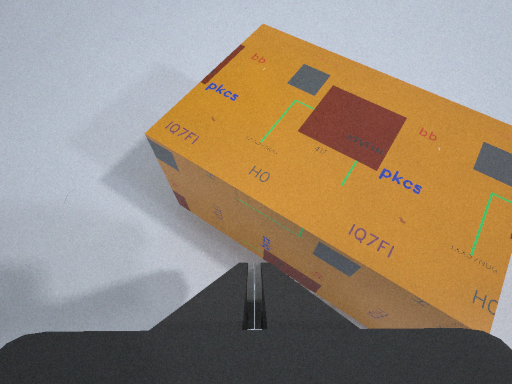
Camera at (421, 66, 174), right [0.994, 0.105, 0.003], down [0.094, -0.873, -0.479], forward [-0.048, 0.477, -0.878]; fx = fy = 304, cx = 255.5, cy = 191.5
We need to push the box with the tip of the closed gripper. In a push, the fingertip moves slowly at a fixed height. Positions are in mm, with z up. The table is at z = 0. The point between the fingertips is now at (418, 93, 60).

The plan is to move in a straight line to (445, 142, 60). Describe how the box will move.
It slides along with almost no turn.

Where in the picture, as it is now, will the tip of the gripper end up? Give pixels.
(325, 169)

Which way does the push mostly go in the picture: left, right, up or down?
up

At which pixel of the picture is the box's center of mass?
(326, 177)

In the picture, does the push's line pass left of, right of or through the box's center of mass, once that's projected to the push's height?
Through it

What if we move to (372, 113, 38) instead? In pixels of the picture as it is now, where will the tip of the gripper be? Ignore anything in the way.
(162, 232)

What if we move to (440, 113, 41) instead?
(307, 245)

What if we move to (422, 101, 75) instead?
(269, 241)

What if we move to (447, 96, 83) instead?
(348, 256)
